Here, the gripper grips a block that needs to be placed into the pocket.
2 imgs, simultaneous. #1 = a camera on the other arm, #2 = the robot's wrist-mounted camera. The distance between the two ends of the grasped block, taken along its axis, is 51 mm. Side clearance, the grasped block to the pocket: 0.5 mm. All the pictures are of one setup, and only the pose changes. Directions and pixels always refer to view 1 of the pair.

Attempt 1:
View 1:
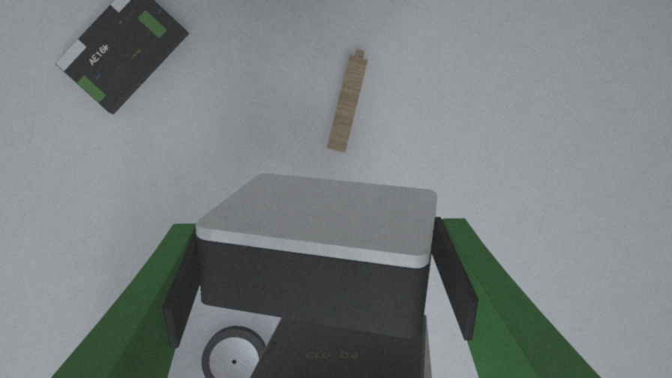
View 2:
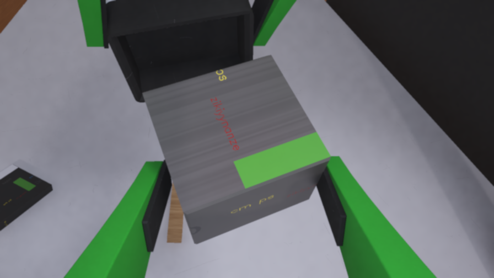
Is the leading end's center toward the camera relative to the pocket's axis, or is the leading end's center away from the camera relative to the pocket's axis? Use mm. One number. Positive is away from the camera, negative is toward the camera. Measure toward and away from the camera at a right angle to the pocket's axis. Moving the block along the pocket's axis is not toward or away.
-1.3
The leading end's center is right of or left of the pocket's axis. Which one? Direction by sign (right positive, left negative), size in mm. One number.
5.5
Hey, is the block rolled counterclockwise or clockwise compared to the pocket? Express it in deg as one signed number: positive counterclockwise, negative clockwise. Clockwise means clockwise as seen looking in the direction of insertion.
-2
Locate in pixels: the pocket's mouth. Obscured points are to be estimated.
(325, 277)
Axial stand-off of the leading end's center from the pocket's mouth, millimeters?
24.8 mm

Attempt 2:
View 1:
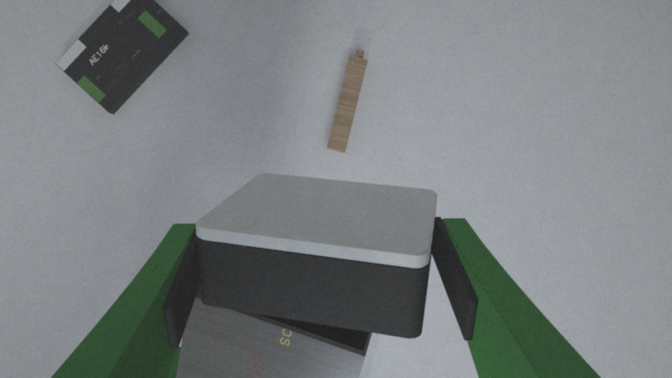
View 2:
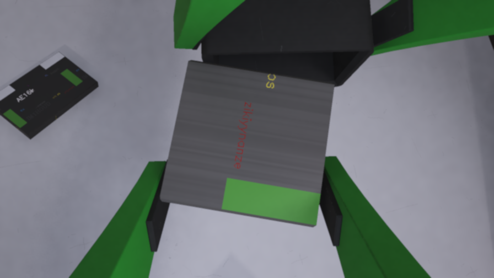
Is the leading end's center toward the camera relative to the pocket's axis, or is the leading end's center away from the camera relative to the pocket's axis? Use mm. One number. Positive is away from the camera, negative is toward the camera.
2.9
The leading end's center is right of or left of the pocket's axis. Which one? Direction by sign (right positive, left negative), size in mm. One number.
-9.2
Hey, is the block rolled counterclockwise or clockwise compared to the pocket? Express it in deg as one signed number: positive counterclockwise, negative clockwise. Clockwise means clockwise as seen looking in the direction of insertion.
0
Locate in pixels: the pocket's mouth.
(325, 277)
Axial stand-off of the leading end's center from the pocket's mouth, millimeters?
6.2 mm

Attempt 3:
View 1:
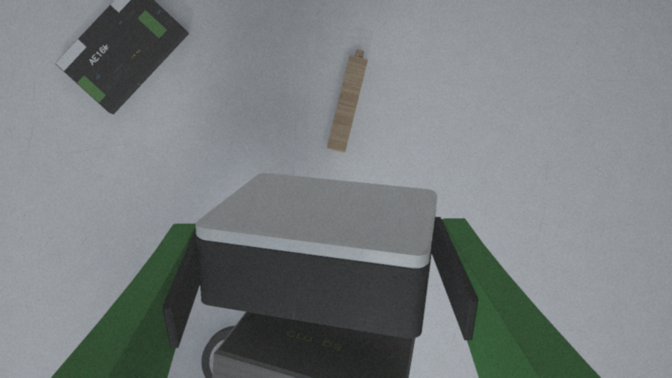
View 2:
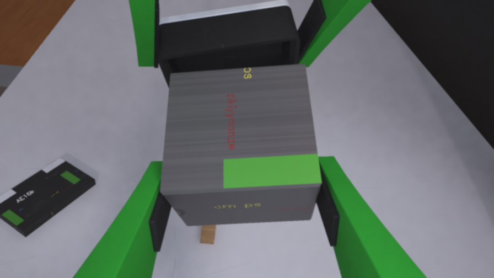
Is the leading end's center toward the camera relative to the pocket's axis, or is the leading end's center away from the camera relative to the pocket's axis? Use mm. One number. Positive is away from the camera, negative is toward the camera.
-8.6
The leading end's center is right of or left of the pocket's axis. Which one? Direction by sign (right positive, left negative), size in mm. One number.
0.2
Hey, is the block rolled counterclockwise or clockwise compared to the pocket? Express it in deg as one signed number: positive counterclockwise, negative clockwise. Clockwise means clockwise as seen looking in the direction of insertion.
1
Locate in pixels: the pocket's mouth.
(325, 277)
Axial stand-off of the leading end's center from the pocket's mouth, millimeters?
14.8 mm

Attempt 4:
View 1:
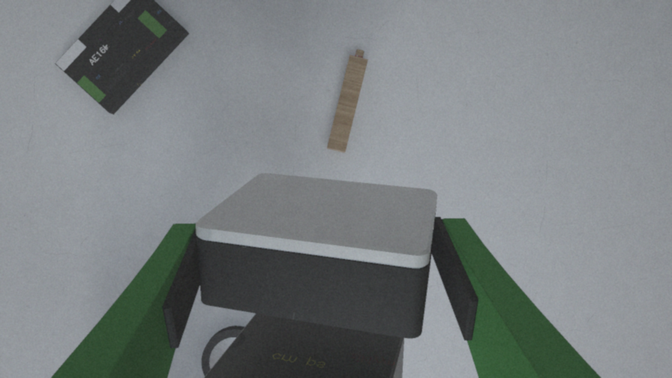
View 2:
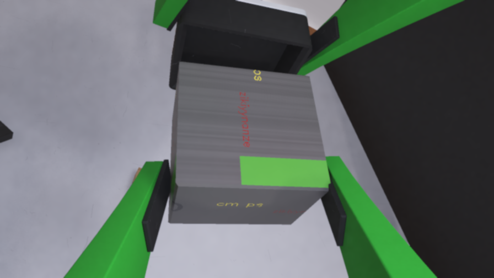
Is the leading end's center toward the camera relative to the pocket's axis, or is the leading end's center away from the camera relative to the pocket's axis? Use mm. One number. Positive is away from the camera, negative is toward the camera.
-6.9
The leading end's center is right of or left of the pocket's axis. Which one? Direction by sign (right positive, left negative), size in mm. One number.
-4.5
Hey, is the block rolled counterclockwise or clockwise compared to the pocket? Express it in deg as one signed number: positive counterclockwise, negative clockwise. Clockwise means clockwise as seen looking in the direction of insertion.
2
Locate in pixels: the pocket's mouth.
(325, 277)
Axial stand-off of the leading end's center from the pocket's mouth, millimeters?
23.1 mm
